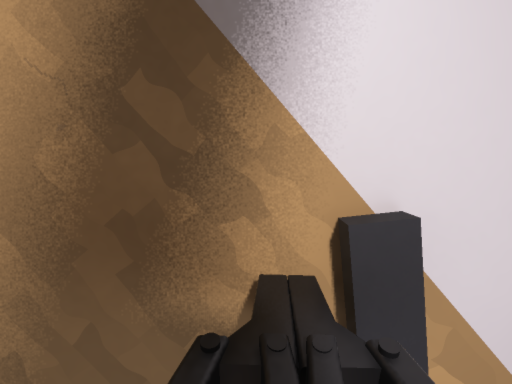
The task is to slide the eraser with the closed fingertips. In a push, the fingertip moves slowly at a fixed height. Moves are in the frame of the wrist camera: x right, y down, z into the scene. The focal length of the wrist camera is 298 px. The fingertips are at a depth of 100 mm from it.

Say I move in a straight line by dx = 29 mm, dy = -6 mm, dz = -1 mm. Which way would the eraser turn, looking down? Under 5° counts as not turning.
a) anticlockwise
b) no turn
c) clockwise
c

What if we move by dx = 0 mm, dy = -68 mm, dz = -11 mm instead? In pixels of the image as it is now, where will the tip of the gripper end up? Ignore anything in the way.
(289, 83)

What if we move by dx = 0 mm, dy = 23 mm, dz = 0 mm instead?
(285, 367)

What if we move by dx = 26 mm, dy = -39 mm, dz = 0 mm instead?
(361, 182)
